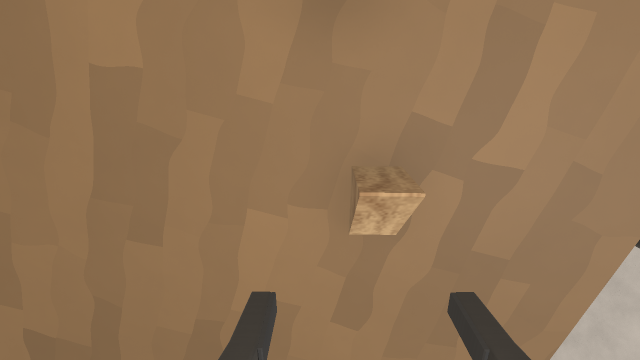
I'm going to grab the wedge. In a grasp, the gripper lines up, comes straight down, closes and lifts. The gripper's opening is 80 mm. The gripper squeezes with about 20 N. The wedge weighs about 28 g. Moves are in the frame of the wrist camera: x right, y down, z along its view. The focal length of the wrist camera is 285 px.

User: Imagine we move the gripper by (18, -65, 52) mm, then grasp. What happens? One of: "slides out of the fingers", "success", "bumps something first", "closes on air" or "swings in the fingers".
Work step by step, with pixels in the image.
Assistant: Open fingertips: (315, 168) and (439, 167)
Their height above the table: 9 mm
Way in: clear.
The fingers overlap it by 40 mm from their tips.
Width at the pads: 33 mm
Once gripped, the pads press on it head-on.
Weight: about 28 g
Center of mass: (379, 200), 17 mm horizontally from the middle of where it's gripped
The pads can hold that.
Answer: success

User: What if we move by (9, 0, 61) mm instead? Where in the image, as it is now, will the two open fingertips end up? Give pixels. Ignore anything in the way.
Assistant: (302, 263) and (420, 263)

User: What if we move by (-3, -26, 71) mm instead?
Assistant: (287, 223) and (399, 223)

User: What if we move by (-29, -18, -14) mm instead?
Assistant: (203, 273) and (394, 273)

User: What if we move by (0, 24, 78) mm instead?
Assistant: (293, 288) and (401, 289)

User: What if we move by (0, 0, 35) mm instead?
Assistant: (284, 276) and (420, 276)
